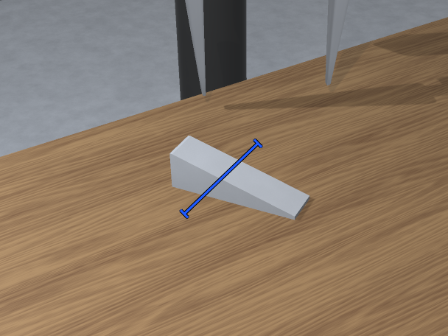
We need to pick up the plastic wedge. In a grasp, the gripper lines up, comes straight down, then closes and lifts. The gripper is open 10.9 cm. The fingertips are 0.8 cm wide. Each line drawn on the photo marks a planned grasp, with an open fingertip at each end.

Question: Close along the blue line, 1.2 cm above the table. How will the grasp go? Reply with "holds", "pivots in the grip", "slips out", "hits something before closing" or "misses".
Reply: holds
